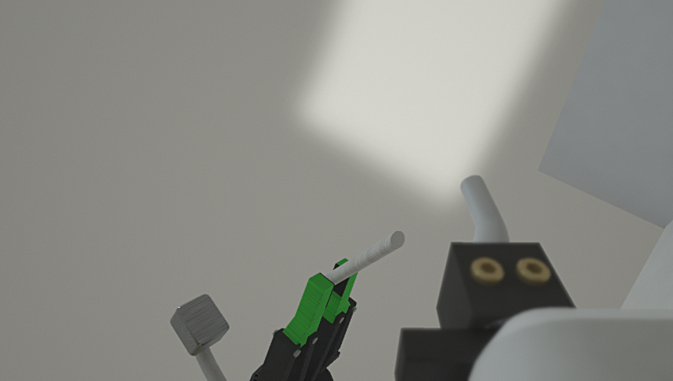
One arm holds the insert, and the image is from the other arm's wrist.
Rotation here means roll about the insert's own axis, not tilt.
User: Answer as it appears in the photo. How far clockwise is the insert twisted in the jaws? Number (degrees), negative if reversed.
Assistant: -10
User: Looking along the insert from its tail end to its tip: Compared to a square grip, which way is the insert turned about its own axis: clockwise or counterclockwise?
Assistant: Clockwise
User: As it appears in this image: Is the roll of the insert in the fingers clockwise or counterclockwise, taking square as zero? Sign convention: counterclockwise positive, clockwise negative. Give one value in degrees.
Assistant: 10
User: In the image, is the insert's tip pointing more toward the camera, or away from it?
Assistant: Toward
